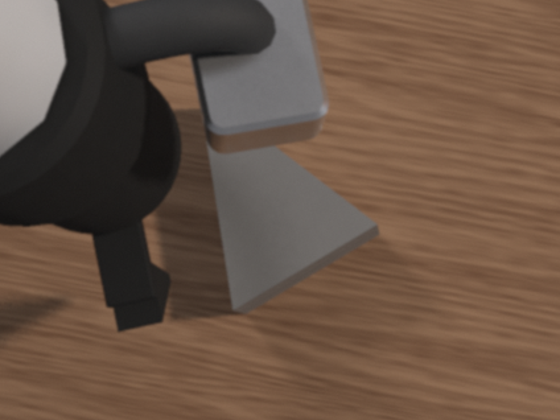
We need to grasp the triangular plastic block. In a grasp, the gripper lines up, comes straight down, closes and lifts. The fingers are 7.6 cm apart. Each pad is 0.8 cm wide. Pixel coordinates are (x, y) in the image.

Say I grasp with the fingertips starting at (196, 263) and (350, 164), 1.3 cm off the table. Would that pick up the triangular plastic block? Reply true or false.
true
